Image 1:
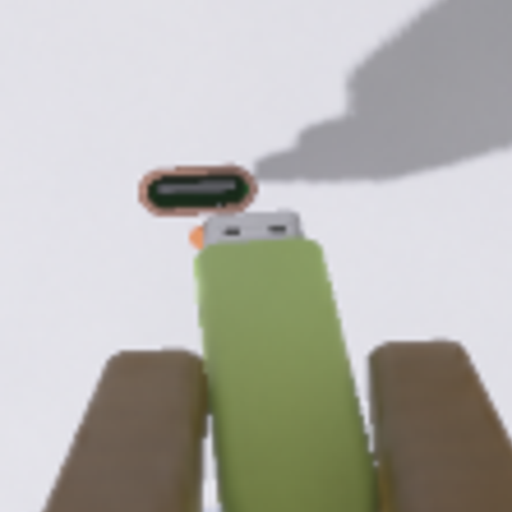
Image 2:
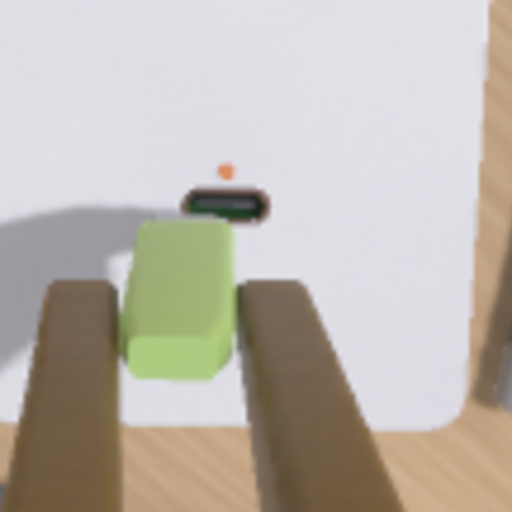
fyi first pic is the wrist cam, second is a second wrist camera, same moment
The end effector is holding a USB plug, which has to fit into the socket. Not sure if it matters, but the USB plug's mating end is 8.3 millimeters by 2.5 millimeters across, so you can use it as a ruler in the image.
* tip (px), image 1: (251, 224)
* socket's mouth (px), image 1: (197, 190)
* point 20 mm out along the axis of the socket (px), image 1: (199, 292)
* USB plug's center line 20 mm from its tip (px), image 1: (274, 357)
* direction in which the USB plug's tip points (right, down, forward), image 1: [-0.11, -0.54, 0.83]
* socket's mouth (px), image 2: (226, 206)
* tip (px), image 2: (188, 226)
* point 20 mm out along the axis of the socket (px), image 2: (232, 271)
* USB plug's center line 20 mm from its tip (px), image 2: (182, 277)
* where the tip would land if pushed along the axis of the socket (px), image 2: (187, 204)
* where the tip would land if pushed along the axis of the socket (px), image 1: (248, 190)
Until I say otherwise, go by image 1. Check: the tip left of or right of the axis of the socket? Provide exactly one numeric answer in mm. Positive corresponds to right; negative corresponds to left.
4
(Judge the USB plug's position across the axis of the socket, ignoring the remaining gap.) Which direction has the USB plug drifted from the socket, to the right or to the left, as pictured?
It has drifted to the right.
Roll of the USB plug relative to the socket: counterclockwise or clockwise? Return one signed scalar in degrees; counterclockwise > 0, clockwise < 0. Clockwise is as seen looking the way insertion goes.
0
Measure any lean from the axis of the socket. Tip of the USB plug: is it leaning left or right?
Left.
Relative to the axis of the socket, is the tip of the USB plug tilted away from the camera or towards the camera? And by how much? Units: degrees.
5 deg towards
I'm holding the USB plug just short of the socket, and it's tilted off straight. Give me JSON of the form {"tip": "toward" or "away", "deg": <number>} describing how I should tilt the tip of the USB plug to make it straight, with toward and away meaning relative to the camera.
{"tip": "away", "deg": 5}
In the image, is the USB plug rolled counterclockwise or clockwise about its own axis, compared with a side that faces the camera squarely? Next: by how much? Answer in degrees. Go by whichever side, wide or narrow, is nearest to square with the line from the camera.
7 deg clockwise
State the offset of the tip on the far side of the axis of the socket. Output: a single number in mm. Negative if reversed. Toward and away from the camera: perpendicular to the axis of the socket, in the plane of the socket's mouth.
0
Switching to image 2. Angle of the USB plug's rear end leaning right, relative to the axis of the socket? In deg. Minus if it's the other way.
-2
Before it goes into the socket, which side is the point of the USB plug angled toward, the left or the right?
It's angled toward the right.
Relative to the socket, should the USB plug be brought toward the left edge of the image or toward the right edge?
It should be brought toward the right edge.
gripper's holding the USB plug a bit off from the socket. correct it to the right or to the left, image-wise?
to the right
